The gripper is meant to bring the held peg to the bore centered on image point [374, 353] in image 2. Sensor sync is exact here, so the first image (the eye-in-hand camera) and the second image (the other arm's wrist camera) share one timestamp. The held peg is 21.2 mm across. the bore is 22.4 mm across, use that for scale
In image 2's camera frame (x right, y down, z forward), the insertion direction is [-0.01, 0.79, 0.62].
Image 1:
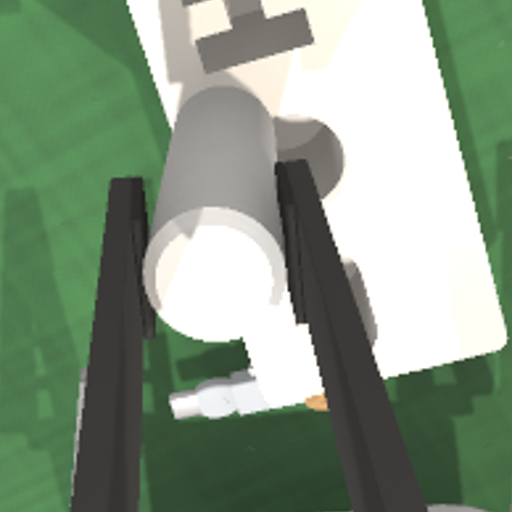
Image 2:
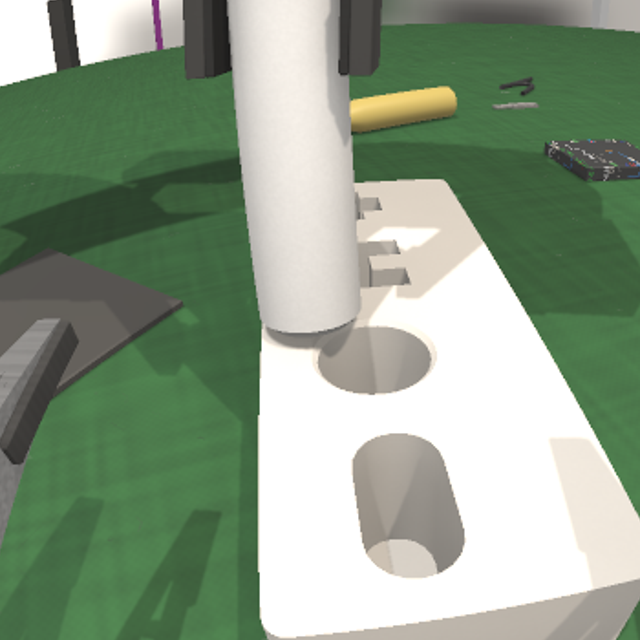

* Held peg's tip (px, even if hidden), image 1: (224, 132)
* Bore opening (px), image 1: (292, 164)
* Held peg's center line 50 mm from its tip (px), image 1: (217, 223)
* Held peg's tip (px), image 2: (311, 318)
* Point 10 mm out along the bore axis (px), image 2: (373, 310)
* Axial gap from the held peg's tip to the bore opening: 1.5 mm
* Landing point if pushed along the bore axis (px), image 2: (311, 324)
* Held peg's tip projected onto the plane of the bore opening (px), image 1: (223, 129)
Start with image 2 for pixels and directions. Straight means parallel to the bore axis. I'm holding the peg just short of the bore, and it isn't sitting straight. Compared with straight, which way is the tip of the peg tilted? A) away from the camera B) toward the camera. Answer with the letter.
B
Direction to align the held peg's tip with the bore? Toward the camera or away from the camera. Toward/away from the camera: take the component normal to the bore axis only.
Toward
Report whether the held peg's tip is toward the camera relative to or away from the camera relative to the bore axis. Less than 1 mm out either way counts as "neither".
Away
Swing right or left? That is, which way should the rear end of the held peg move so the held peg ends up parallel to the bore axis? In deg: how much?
Right, 1 degree
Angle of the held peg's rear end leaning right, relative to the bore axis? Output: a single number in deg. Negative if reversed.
-1
